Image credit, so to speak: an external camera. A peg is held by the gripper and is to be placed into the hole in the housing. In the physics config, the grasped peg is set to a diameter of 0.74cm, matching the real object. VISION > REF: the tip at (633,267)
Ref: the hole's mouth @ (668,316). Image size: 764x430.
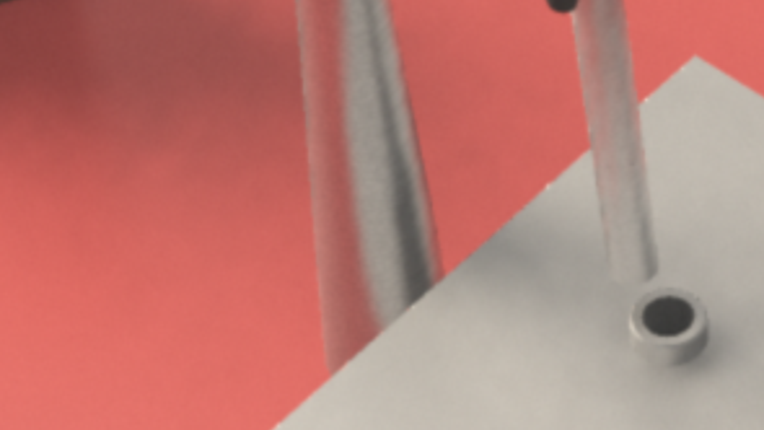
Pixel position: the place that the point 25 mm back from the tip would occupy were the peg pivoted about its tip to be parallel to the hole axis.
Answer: (626,154)
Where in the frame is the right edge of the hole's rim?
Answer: (694,314)
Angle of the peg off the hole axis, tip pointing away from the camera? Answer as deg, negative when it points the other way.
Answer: -5.0
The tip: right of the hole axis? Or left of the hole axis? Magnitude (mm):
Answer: 4 mm left
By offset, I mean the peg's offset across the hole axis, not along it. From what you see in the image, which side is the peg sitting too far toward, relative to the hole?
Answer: The left
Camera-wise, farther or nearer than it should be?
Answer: Farther
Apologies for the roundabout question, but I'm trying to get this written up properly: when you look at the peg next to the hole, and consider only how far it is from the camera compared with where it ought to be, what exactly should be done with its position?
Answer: Move it closer to the camera
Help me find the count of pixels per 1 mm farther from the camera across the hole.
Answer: 5.4
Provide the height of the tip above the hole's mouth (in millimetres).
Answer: 5
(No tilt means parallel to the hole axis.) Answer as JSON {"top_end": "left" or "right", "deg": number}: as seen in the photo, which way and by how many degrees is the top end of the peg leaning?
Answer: {"top_end": "left", "deg": 2.7}
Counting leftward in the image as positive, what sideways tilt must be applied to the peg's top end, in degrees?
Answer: -2.7°
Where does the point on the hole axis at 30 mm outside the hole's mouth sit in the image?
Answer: (659,182)
